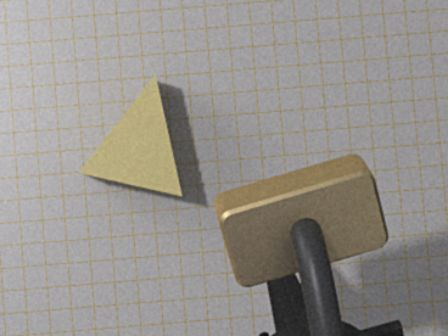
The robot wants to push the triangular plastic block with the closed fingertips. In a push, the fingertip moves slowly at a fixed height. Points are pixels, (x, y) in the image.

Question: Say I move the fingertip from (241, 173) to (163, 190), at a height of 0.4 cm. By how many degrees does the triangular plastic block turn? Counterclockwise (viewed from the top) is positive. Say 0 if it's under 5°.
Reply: -16
